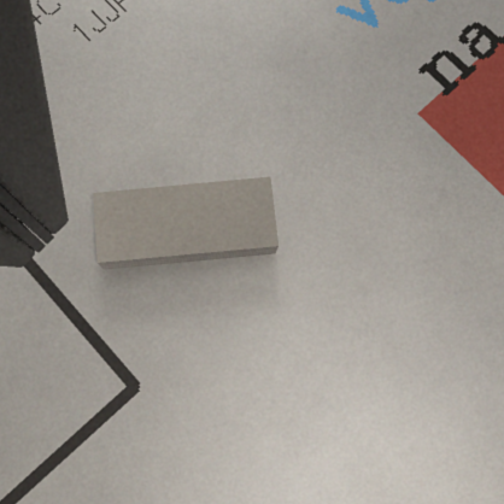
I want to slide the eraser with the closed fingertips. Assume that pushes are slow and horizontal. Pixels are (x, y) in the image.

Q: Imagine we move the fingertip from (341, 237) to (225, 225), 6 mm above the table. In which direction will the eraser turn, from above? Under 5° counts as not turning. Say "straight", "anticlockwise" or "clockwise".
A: straight
